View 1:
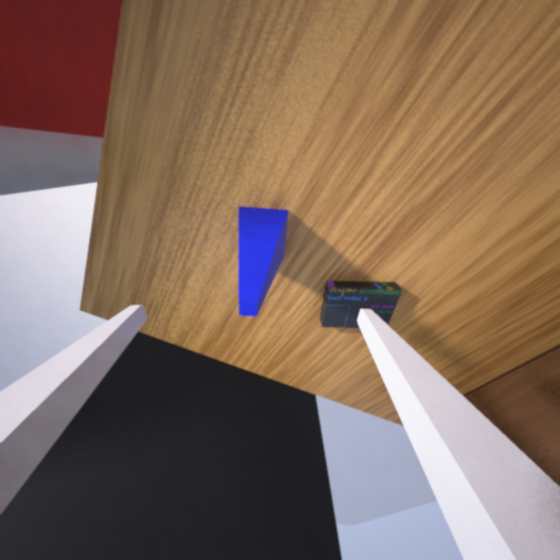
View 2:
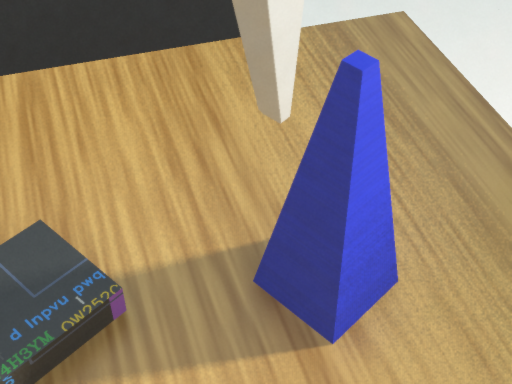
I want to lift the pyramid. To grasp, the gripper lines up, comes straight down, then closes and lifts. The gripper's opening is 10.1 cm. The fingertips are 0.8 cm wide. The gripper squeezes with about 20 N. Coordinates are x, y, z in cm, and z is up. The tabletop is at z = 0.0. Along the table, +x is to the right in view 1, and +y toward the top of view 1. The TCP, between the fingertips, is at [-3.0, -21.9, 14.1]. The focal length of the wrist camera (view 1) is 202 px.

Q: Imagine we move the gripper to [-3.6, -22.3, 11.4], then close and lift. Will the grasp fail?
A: No

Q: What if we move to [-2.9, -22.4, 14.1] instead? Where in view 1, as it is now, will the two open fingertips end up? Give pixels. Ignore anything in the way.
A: [151, 319] and [359, 322]

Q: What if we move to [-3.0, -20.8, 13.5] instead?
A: [144, 284] and [359, 288]

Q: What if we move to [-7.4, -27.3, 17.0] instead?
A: [59, 436] and [268, 437]

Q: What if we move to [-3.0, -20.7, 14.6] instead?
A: [128, 295] and [368, 299]

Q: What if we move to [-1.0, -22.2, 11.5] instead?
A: [205, 285] and [375, 289]

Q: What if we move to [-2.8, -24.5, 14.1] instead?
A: [166, 349] and [353, 351]

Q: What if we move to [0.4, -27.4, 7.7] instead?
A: [246, 311] and [359, 313]

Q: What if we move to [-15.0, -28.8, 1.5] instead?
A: [123, 287] and [209, 289]
